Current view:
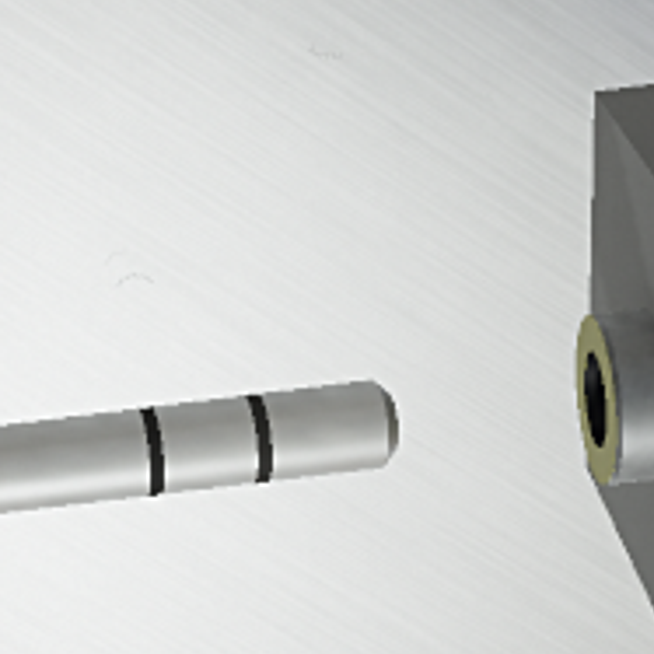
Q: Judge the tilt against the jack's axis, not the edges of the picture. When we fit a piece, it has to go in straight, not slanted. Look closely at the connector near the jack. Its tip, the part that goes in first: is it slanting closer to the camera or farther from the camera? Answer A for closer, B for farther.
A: B
